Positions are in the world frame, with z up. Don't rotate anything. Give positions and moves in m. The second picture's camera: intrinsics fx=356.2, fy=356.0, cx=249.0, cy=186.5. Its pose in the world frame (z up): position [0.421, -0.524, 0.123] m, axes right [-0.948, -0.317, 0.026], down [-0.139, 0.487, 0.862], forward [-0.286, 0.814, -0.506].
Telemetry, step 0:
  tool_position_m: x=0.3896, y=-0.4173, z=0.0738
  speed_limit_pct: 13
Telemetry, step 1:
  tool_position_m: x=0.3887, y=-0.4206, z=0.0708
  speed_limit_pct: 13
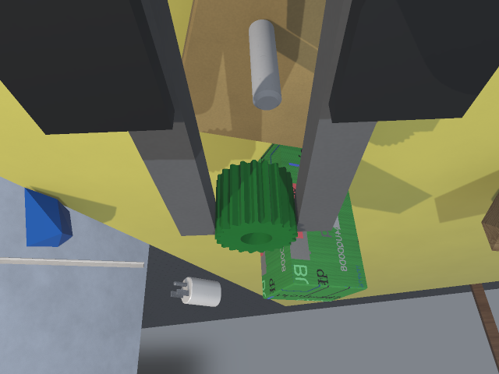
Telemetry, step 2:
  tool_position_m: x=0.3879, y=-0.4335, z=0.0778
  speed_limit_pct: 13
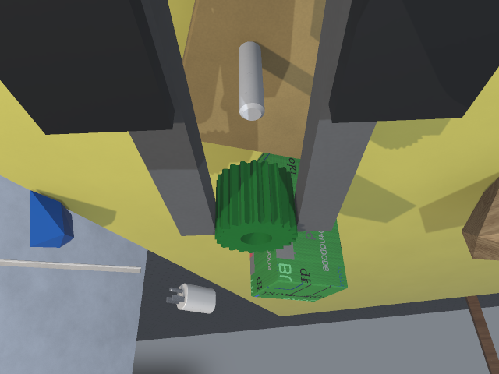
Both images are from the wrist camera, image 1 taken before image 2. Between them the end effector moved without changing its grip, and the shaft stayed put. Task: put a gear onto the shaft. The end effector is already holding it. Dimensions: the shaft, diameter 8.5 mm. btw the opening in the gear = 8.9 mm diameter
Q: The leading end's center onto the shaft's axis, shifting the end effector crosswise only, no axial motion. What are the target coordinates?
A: x=0.3886, y=-0.4360, z=0.0778
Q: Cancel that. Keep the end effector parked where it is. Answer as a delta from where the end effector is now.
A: x=0.0000, y=0.0000, z=0.0000
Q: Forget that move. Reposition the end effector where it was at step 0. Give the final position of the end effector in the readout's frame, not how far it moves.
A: x=0.3896, y=-0.4173, z=0.0738
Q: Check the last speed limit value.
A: 13%
